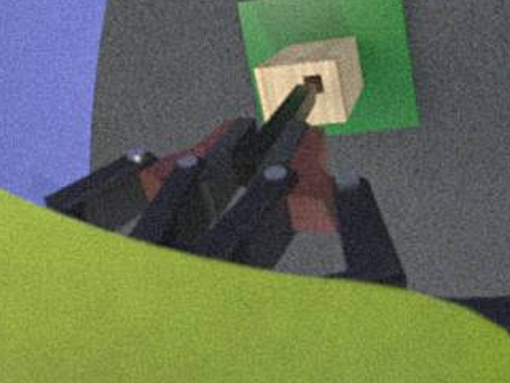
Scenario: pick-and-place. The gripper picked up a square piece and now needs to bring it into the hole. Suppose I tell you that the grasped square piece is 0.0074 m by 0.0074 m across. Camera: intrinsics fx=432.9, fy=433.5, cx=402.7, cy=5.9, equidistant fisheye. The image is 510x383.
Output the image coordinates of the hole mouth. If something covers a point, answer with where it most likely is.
[313, 84]
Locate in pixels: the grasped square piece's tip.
[306, 92]
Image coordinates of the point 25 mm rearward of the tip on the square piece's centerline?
[294, 111]
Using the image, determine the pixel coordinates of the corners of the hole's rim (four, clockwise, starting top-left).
[302, 76], [321, 74], [324, 93], [305, 95]
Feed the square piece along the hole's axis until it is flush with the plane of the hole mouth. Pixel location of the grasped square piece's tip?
[315, 83]
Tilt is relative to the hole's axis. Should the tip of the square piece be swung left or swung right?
It should be swung right.
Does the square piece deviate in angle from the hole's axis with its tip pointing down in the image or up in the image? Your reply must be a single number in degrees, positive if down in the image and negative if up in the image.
3
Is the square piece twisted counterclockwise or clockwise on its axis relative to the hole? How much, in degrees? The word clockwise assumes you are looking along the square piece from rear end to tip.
8 degrees clockwise
